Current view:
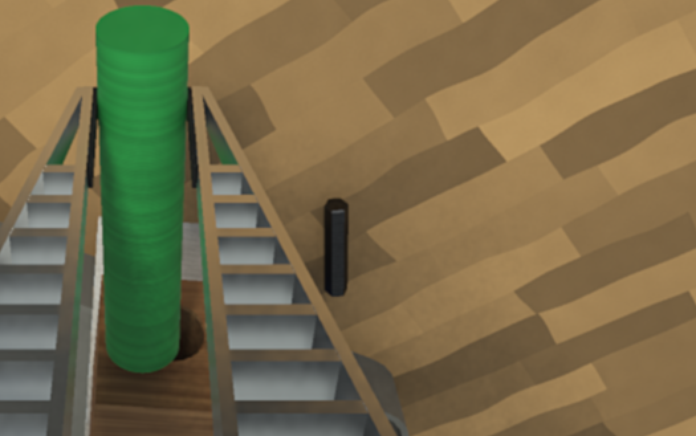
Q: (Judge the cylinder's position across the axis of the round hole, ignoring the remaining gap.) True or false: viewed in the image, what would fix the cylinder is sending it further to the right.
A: True
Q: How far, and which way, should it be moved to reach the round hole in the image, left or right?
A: 5.8 mm right
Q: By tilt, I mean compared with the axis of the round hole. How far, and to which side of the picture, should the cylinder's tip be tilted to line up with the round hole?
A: 5° to the left
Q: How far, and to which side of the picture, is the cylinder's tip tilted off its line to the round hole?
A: 5° to the right
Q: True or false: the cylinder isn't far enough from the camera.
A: True
